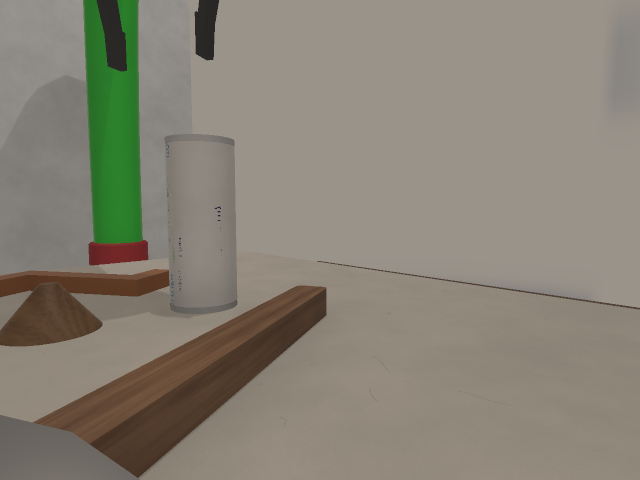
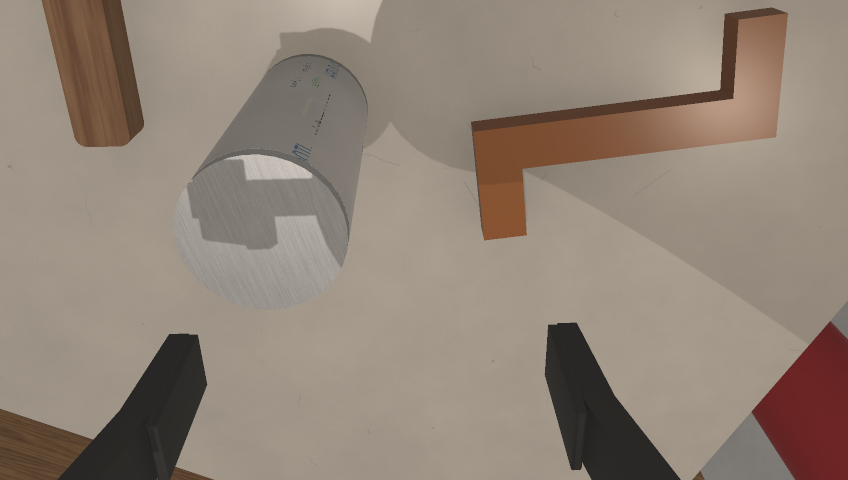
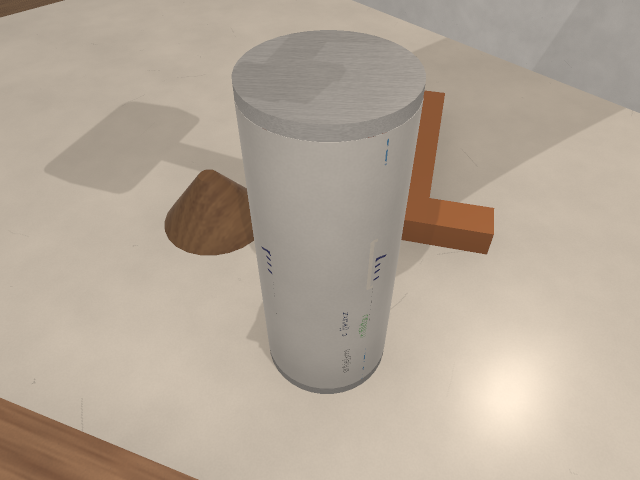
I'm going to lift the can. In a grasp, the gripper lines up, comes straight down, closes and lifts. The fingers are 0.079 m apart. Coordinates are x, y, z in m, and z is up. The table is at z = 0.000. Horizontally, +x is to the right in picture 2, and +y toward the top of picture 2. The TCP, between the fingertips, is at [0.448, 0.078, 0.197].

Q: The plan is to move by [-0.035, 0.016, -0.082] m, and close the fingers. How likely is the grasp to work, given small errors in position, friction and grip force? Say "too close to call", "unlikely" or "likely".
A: too close to call

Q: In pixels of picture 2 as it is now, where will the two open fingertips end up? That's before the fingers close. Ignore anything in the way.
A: [149, 169] and [396, 163]

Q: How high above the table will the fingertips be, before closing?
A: 0.115 m
